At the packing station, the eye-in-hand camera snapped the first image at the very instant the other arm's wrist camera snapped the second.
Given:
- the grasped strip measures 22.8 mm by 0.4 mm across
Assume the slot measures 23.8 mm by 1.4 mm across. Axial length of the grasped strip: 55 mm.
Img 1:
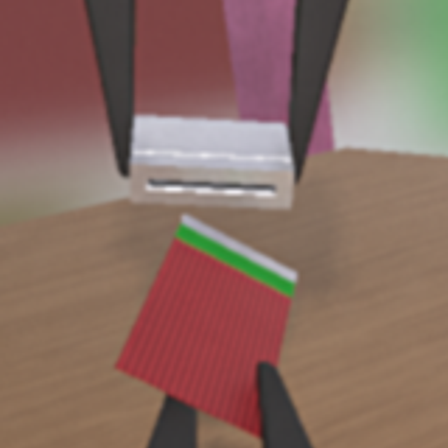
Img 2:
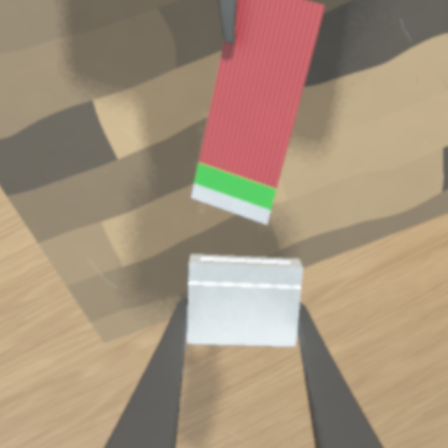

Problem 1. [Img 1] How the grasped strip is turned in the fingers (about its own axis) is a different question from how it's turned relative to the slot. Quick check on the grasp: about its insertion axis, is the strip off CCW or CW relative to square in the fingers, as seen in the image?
CW

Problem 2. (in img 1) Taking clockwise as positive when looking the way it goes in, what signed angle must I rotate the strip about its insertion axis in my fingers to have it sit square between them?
-24°

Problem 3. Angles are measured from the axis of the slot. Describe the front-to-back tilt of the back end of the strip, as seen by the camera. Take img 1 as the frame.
Leaning toward the camera

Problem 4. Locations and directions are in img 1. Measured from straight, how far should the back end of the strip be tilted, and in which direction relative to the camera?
5°, away from the camera

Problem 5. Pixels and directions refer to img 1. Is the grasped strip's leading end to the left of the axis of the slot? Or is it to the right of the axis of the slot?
Right

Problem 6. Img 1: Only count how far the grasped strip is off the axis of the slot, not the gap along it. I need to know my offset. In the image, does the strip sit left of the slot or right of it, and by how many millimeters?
Right of it, 5 mm

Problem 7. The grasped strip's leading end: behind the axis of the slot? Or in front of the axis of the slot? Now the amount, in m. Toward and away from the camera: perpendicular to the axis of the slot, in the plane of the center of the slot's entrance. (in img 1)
Behind, 0.006 m

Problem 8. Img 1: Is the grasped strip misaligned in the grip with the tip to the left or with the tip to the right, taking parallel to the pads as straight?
Right

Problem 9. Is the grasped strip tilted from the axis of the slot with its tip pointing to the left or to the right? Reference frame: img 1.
Right

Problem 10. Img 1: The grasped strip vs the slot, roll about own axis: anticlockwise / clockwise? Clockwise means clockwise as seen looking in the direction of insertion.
Clockwise

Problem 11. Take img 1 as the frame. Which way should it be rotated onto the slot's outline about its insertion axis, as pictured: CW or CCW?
CCW
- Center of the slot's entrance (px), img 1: (212, 186)
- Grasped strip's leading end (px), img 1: (241, 245)
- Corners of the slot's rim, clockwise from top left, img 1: (147, 180), (276, 186), (275, 193), (147, 187)
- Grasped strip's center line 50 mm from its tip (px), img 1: (195, 385)
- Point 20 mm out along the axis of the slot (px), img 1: (214, 236)
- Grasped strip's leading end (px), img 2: (228, 210)
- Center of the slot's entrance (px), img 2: (246, 261)
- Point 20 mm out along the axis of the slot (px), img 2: (250, 187)
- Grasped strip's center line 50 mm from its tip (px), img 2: (274, 15)
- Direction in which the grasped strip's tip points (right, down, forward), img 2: [-0.26, 0.89, 0.37]
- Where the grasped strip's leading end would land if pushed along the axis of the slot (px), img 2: (226, 254)
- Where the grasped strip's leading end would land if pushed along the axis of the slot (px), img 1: (238, 214)

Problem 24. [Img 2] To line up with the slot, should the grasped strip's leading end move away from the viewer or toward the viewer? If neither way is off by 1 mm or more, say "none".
Toward

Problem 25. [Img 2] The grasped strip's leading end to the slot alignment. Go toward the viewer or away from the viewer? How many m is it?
Toward, 0.005 m
